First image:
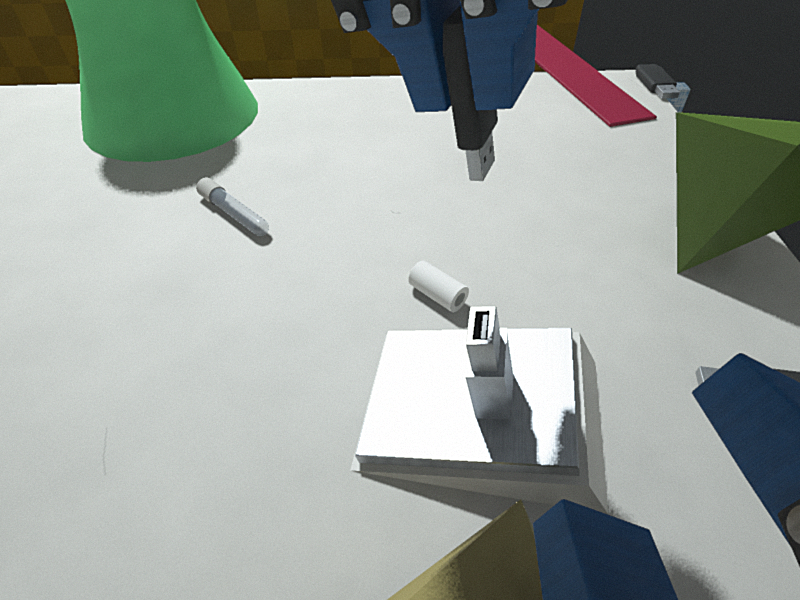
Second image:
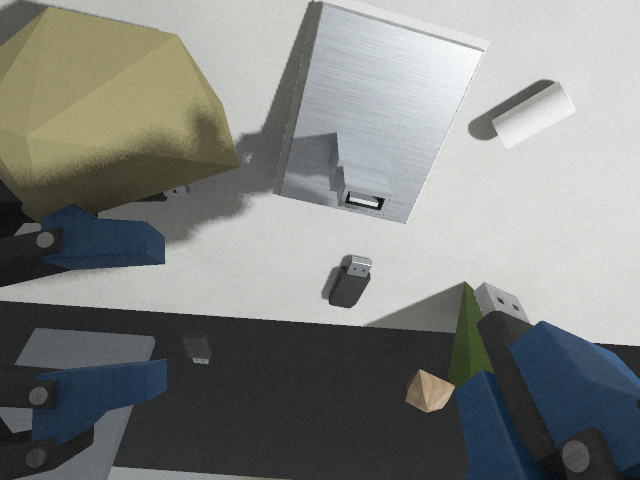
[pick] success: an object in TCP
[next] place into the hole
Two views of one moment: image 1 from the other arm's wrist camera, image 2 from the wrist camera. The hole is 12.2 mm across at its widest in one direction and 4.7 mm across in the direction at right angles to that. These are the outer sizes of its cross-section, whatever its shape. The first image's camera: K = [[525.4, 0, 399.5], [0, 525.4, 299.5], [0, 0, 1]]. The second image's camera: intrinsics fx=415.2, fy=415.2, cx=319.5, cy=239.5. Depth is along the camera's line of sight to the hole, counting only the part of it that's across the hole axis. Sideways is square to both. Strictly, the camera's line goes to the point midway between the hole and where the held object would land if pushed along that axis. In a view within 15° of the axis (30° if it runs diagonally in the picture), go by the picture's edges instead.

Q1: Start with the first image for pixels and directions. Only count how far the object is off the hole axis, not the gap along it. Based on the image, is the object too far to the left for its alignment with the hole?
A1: No
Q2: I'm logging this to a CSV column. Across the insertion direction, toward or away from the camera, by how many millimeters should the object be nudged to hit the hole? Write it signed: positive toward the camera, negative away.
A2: 34
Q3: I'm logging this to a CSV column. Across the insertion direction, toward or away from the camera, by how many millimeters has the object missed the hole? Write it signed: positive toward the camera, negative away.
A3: -34
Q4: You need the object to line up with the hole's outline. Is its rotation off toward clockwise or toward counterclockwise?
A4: It's off toward clockwise.
